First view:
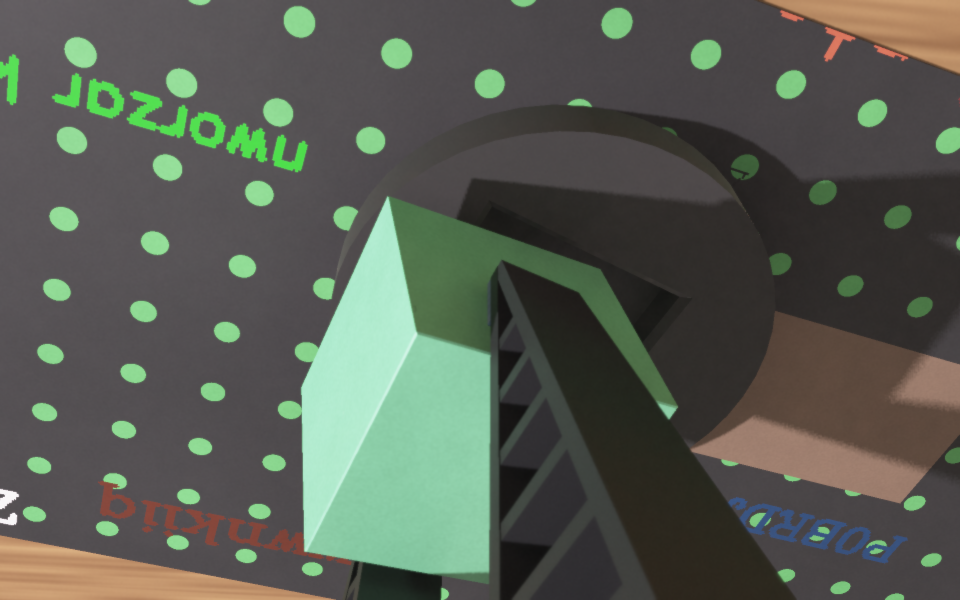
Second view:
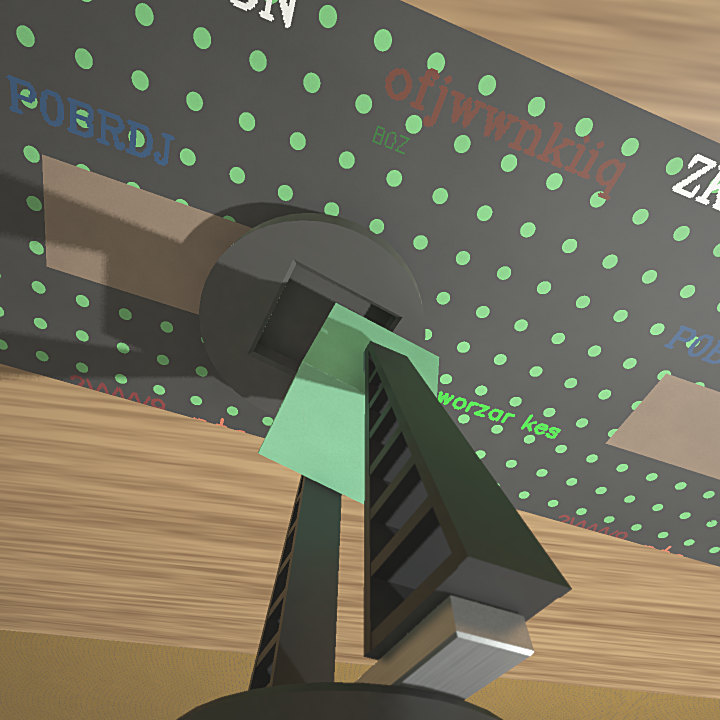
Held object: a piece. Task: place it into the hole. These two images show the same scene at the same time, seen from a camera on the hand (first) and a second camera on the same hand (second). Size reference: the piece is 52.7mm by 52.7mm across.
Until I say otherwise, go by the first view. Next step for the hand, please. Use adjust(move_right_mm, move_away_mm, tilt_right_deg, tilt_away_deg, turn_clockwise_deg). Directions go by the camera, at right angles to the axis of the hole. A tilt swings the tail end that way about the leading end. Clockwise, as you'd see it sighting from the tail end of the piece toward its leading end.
adjust(19.8, 13.5, -9, 0, 3)
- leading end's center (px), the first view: x=449, y=327
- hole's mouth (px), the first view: x=532, y=337
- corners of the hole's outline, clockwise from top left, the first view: x=492, y=210, x=681, y=301, x=565, y=443, x=390, y=372
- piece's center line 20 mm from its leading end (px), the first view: x=463, y=380
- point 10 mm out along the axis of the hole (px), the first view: x=535, y=362
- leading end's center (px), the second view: x=363, y=371
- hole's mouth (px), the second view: x=322, y=336
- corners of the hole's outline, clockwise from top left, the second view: x=295, y=264, x=396, y=318, x=344, y=396, x=252, y=353
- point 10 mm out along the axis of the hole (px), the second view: x=319, y=346
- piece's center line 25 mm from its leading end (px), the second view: x=352, y=402
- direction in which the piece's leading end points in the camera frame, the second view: [0.19, -0.52, 0.84]
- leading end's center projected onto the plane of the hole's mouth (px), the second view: x=363, y=358
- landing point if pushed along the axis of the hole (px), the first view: x=449, y=298
